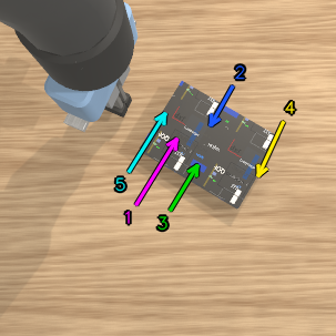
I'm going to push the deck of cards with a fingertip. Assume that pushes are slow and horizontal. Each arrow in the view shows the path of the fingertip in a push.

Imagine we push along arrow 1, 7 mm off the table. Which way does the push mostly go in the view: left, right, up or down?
up

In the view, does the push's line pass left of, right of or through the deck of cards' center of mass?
Left of it

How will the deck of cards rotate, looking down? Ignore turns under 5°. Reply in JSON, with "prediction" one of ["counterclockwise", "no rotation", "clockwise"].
{"prediction": "clockwise"}
